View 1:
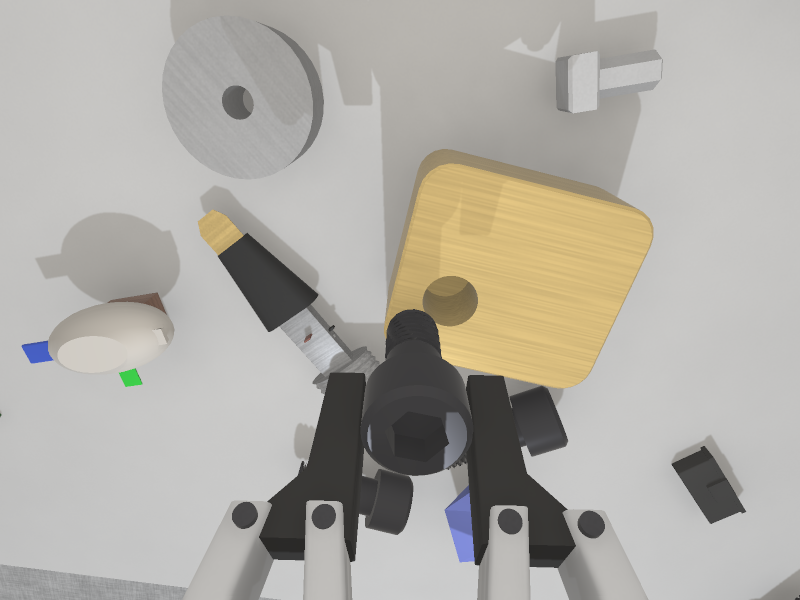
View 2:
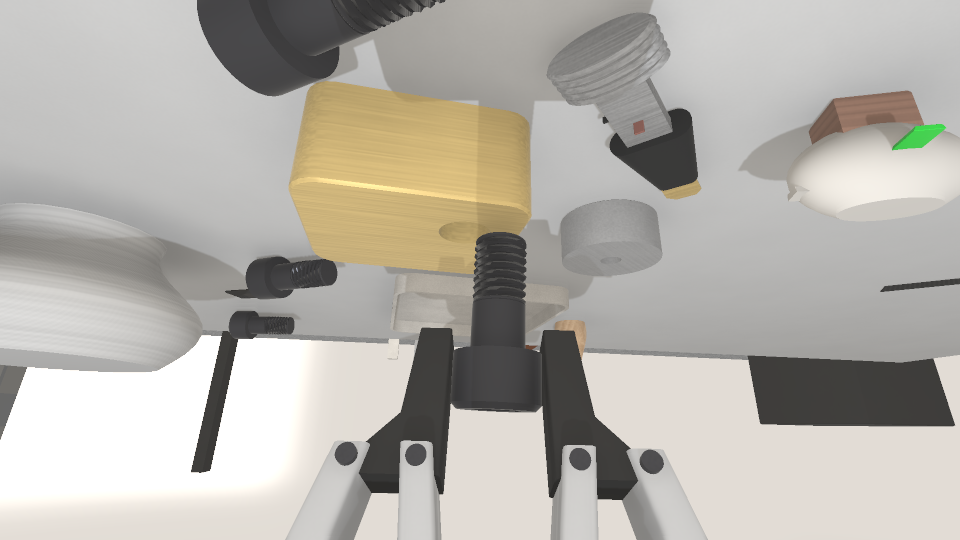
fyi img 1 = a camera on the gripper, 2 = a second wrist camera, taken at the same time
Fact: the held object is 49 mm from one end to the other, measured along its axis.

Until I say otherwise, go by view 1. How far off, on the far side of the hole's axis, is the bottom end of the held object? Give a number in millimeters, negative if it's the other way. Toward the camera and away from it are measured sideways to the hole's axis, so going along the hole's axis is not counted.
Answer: 6

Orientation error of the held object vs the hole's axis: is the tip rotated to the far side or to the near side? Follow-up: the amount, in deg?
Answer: 0 degrees

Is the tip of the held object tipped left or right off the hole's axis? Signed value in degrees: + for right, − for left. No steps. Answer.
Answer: -1

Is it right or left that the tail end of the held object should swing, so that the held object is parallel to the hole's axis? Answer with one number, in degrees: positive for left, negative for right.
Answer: 1

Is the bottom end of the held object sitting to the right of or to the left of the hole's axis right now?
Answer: left
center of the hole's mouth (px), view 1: (450, 301)
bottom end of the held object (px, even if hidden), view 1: (412, 331)
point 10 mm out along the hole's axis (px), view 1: (452, 315)
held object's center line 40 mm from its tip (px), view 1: (415, 410)
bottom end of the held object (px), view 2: (501, 241)
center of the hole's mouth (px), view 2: (464, 233)
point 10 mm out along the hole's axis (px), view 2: (463, 261)
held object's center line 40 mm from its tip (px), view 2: (496, 374)
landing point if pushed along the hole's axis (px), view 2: (501, 223)
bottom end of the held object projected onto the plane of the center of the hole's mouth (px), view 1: (412, 322)
